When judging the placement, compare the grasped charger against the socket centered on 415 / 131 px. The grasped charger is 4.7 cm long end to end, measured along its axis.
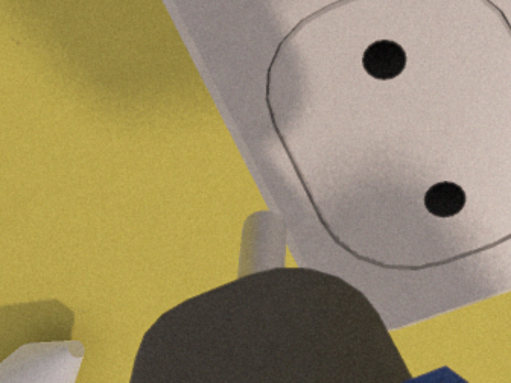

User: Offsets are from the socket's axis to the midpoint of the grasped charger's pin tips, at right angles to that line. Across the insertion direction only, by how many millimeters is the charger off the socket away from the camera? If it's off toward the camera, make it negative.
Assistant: +10.8 mm
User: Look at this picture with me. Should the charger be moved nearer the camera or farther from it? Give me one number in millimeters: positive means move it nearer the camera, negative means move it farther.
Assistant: +10.8 mm
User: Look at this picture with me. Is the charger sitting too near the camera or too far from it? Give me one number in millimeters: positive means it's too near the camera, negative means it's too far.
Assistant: -10.8 mm
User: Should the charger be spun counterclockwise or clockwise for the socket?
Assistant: Clockwise
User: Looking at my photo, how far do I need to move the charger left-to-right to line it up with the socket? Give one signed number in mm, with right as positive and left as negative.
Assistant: +12.6 mm
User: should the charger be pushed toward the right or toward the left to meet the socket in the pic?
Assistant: toward the right
